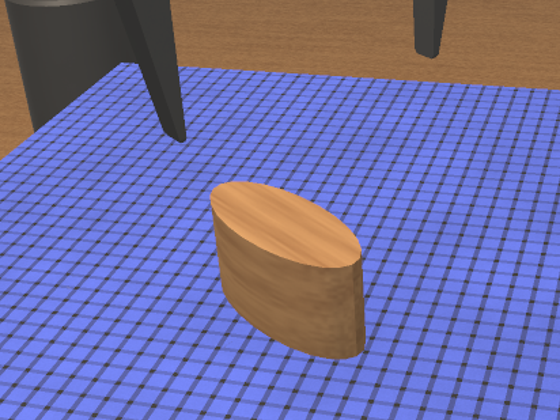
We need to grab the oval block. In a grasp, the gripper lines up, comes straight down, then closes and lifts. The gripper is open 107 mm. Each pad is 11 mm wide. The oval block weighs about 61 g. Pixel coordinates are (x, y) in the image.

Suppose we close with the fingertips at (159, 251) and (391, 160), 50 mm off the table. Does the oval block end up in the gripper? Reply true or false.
false
